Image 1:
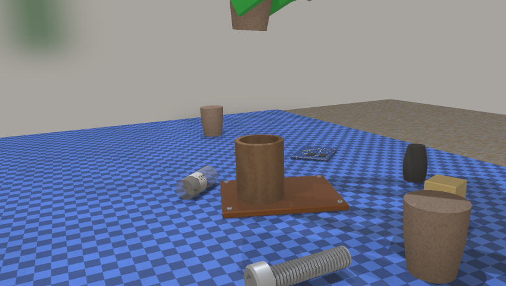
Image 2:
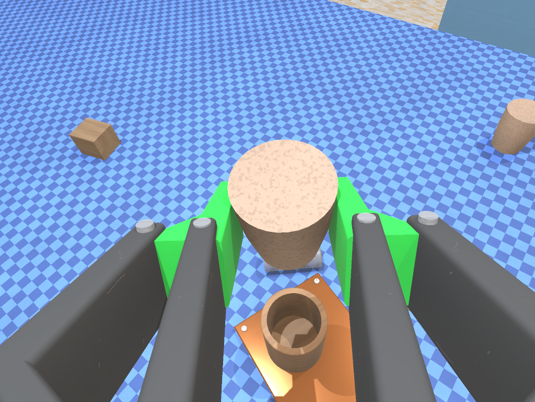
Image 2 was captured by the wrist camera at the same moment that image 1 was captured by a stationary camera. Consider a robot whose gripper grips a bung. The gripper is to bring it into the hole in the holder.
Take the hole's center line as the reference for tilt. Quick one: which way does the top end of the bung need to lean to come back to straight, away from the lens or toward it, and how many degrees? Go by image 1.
Away from the lens, 4°
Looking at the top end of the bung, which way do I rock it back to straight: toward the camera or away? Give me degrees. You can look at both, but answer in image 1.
Away from the camera, 4°
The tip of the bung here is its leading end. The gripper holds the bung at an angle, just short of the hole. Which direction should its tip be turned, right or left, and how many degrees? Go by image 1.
Right, 4 degrees
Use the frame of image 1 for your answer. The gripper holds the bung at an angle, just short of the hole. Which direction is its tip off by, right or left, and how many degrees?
Left, 4 degrees
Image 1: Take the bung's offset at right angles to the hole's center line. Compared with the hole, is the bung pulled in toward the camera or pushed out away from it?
Pushed out
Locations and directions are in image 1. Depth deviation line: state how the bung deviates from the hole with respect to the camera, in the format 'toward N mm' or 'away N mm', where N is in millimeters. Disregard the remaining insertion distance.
away 1 mm
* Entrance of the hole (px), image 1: (259, 139)
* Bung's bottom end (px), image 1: (249, 30)
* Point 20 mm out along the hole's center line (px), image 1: (258, 114)
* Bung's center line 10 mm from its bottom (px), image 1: (250, 15)
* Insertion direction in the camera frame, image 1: [0.03, 0.97, 0.23]
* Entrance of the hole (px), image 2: (293, 319)
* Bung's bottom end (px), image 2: (287, 239)
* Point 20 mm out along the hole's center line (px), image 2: (293, 307)
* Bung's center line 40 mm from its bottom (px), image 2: (282, 183)
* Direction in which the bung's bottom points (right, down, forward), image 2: [0.09, 0.51, 0.85]
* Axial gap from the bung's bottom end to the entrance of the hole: 83 mm
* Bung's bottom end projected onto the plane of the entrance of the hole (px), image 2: (291, 310)
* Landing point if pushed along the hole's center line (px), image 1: (252, 139)
